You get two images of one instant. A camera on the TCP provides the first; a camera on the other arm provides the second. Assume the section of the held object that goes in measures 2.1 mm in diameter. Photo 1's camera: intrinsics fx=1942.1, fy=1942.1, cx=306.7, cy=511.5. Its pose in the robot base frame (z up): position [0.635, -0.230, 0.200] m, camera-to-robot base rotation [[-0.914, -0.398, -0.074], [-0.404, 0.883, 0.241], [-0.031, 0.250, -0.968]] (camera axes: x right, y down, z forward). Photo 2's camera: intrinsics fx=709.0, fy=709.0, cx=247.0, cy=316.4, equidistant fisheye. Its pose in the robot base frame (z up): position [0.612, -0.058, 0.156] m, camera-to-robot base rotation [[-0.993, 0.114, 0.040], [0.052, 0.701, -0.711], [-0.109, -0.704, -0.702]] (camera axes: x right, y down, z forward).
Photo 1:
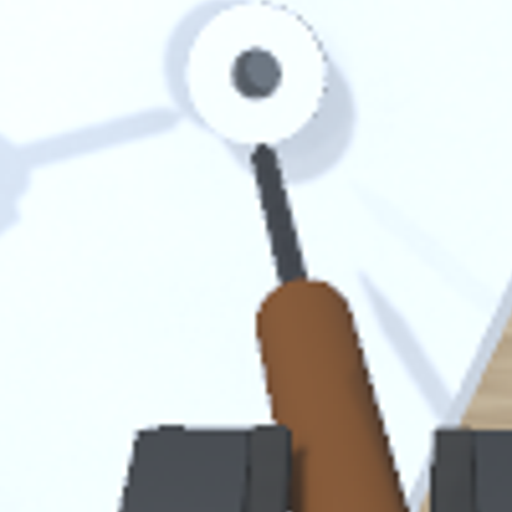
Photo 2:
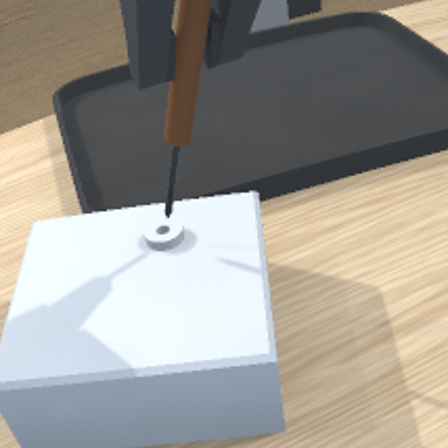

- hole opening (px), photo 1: [256, 74]
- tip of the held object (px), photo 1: [260, 143]
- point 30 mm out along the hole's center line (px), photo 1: [231, 89]
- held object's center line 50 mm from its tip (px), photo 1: [338, 466]
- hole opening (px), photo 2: [163, 229]
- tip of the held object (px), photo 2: [167, 218]
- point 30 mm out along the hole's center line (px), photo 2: [142, 141]
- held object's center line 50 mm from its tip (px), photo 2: [185, 79]
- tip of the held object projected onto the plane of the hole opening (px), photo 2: [172, 237]
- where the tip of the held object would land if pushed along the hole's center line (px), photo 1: [265, 138]

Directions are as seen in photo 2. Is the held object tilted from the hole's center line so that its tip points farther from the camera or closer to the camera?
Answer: farther

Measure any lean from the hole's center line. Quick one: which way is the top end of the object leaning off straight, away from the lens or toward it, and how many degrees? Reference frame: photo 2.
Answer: Toward the lens, 16°

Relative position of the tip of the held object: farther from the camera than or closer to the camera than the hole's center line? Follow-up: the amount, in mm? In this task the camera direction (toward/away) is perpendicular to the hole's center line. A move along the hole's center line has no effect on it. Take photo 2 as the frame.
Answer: closer, 4.9 mm

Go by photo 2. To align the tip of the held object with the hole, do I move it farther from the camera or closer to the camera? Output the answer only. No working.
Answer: farther

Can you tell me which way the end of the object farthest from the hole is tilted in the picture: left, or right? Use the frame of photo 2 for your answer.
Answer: Right

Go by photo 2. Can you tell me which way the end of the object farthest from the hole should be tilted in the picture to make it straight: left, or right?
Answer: Left

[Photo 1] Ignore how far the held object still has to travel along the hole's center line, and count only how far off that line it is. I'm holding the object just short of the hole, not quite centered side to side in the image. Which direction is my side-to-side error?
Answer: Rightward.

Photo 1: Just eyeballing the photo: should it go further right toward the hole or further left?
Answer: It should go further left.
